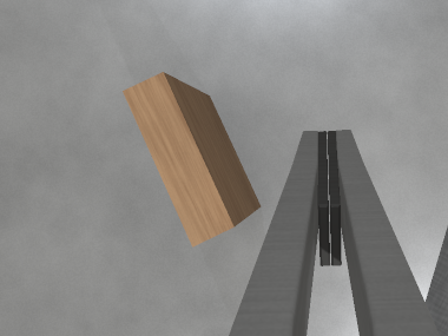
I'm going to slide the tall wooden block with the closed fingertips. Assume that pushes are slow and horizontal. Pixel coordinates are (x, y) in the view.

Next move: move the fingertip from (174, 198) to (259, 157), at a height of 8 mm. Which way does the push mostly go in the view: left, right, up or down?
right

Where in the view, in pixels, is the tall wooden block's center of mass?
(202, 157)

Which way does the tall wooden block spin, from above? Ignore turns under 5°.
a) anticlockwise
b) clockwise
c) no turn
a
